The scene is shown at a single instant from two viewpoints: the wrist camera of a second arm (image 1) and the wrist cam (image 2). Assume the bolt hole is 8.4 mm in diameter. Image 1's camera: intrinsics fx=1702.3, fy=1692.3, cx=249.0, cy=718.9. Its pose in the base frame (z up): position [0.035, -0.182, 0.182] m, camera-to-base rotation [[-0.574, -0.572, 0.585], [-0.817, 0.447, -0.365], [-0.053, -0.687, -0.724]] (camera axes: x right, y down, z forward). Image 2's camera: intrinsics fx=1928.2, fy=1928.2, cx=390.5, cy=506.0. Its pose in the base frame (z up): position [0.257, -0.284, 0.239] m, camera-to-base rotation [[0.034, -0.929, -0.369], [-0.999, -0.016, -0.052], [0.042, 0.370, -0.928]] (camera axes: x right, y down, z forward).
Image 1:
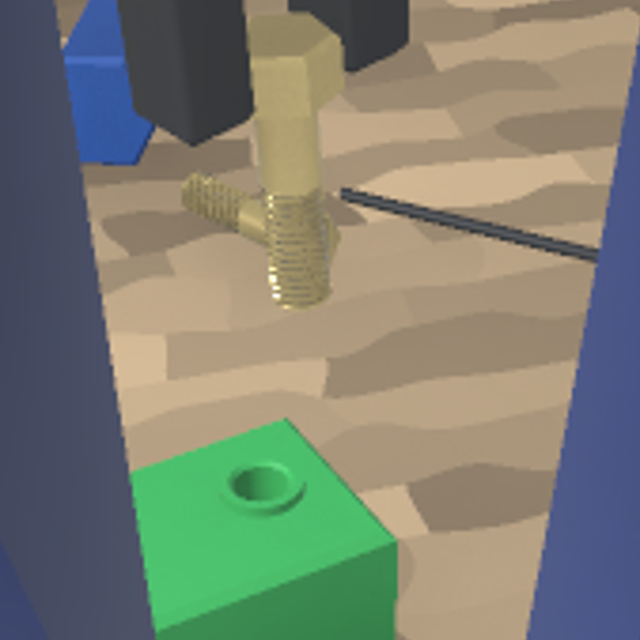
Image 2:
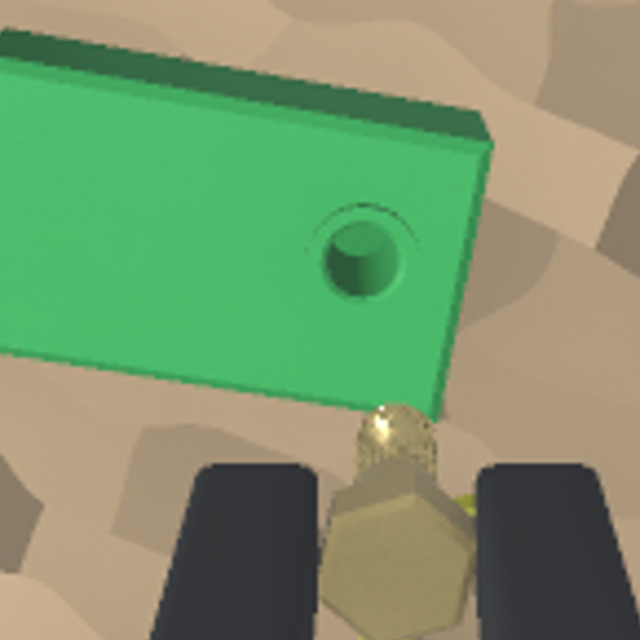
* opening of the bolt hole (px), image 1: (260, 480)
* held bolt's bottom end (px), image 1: (301, 295)
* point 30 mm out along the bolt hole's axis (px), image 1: (250, 307)
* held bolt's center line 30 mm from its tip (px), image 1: (282, 77)
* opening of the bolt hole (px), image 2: (363, 263)
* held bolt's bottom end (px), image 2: (395, 439)
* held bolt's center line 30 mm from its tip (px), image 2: (396, 552)
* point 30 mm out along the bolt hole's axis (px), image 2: (371, 338)
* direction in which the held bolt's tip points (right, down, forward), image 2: [0.00, -0.35, 0.94]
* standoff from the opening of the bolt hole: 35 mm
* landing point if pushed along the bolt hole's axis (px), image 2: (382, 337)
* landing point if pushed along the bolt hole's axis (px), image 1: (309, 503)
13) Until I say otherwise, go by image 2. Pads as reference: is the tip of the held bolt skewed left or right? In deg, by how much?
0.0°
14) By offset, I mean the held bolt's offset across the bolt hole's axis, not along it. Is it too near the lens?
No
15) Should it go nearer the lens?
Yes
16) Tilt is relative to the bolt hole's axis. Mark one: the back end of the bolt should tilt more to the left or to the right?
right
